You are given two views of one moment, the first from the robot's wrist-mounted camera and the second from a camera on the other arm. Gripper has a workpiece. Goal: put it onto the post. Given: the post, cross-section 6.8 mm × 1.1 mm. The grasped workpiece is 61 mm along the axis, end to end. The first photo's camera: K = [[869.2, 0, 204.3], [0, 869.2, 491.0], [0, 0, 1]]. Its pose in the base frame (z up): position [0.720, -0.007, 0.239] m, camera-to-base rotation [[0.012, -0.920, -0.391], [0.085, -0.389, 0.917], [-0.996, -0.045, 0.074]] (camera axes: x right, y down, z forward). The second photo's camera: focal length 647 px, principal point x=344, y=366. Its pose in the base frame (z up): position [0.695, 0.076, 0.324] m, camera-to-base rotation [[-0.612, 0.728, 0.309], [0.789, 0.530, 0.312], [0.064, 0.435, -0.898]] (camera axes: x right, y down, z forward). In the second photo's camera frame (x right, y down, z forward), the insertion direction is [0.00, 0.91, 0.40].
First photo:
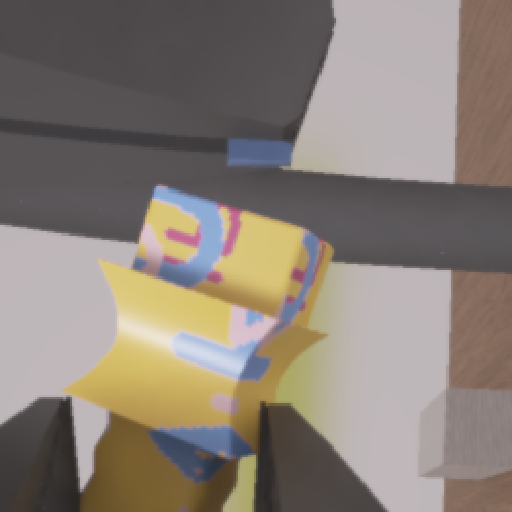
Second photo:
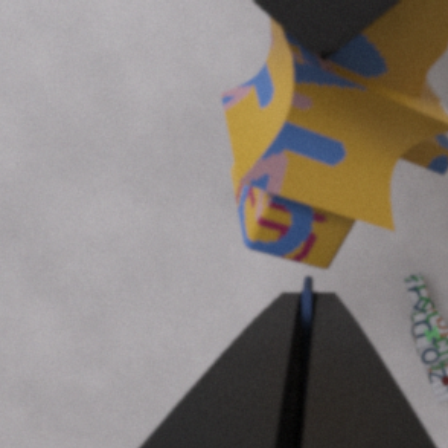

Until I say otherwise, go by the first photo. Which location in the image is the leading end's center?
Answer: x=247, y=216
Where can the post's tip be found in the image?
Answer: x=259, y=164
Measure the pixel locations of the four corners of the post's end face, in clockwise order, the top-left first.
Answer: x=228, y=160, x=291, y=162, x=290, y=168, x=227, y=167
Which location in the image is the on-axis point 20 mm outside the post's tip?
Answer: x=257, y=335
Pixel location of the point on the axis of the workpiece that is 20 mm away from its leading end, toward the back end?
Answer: x=187, y=403
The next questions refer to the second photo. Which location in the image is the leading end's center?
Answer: x=277, y=219
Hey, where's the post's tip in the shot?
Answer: x=307, y=282
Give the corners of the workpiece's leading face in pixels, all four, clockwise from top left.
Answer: x=228, y=169, x=305, y=194, x=329, y=272, x=243, y=249
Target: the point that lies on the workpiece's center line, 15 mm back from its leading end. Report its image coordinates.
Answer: x=329, y=112
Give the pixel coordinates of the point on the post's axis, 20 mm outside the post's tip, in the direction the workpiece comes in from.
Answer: x=303, y=120
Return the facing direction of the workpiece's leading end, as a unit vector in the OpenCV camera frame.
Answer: [-0.45, 0.66, 0.60]
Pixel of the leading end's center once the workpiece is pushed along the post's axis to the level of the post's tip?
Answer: x=280, y=285
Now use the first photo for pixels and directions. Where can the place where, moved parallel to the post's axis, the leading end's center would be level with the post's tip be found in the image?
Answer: x=248, y=143
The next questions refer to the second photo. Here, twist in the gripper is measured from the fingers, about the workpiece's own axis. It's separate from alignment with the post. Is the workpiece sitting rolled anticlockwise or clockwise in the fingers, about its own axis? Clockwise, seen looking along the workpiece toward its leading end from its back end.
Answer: Anticlockwise
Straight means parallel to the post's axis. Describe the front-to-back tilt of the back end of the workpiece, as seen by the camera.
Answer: Leaning toward the camera
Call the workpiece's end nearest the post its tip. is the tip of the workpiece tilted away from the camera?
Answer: yes
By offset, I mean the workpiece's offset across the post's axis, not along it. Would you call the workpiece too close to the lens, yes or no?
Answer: Yes
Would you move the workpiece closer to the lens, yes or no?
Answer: No
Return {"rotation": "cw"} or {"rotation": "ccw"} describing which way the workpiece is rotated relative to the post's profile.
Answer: {"rotation": "ccw"}
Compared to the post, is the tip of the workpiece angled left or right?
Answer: Left.
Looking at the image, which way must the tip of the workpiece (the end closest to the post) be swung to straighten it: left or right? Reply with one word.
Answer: right
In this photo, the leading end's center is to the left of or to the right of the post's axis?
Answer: Left
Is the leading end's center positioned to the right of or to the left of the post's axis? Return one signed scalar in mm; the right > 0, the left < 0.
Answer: -4
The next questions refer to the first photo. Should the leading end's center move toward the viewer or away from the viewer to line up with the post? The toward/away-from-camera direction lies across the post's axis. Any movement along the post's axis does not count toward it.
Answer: Away
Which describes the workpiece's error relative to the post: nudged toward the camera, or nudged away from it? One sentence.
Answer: It's nudged toward the camera.
